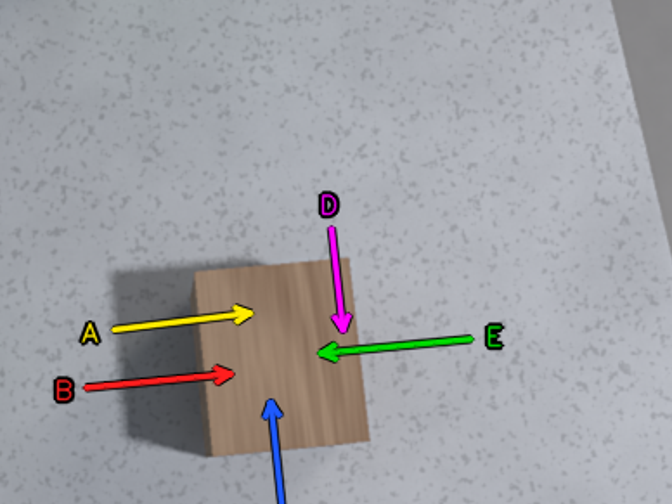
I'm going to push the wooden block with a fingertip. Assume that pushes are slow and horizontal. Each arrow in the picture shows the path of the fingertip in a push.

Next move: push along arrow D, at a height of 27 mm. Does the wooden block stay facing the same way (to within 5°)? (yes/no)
no

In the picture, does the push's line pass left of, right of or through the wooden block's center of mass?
Right of it

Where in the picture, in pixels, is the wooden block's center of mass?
(272, 364)

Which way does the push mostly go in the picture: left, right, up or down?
down

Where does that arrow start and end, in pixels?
From (331, 228) to (343, 330)
